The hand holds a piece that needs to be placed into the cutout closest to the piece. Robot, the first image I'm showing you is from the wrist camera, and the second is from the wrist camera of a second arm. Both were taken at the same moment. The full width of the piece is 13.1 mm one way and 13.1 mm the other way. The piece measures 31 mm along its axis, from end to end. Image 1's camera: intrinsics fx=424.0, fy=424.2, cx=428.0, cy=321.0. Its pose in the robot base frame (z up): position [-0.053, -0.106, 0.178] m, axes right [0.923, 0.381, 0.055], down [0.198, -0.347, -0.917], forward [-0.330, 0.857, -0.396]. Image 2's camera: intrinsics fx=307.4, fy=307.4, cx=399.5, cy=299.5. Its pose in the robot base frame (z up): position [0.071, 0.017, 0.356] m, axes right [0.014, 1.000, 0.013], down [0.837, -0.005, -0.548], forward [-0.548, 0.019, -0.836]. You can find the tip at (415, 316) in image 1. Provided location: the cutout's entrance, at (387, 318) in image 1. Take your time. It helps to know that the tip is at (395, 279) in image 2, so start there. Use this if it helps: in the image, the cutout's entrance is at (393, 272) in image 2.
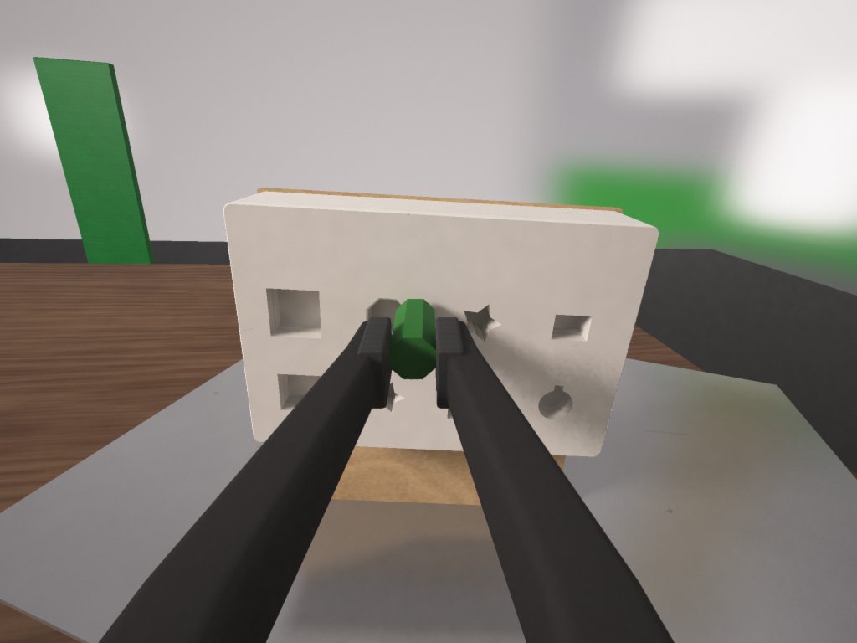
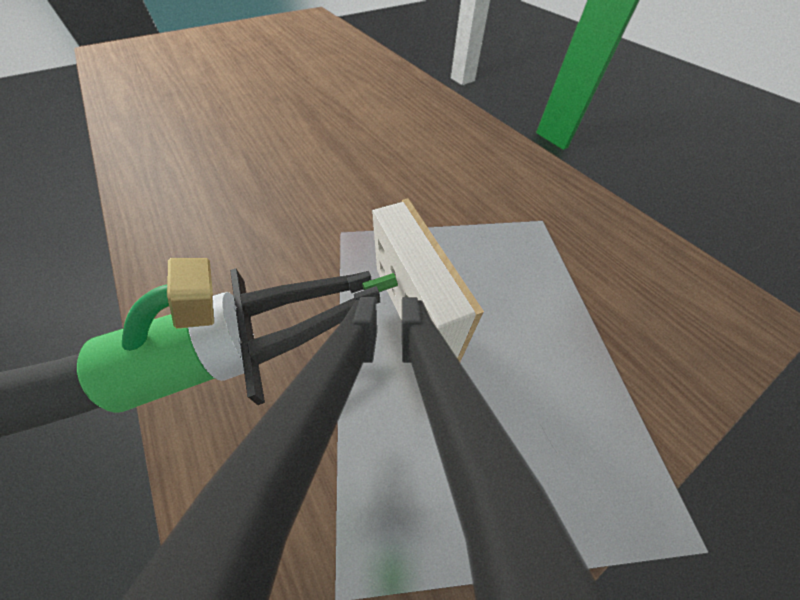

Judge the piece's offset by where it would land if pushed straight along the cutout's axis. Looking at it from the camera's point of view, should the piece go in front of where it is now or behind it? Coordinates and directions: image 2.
behind
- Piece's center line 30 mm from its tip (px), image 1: (412, 357)
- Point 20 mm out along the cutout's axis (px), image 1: (381, 344)
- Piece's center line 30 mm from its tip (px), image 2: (365, 289)
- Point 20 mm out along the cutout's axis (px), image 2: (374, 279)
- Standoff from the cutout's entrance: 2 mm
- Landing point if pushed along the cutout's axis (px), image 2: (397, 278)
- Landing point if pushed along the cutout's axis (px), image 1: (415, 313)

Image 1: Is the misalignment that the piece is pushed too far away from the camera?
No

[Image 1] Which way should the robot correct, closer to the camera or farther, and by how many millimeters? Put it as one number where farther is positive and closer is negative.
+3 mm

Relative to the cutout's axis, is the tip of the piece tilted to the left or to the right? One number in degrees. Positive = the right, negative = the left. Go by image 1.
0
